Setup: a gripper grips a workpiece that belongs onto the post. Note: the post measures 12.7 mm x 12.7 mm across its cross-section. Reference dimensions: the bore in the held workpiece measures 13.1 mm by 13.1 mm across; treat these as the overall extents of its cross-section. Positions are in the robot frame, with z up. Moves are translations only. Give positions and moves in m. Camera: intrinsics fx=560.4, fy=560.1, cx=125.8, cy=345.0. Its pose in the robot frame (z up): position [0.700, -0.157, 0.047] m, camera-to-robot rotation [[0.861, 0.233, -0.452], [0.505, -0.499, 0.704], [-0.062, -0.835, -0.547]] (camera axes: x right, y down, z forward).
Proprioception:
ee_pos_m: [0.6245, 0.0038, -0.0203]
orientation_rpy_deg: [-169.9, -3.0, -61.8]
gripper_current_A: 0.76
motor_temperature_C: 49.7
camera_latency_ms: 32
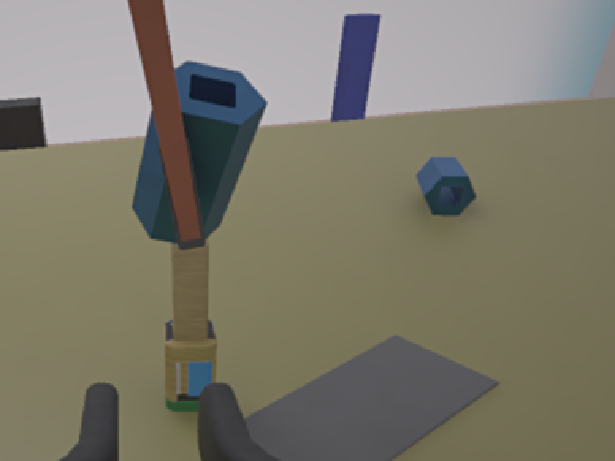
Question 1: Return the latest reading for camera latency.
32 ms
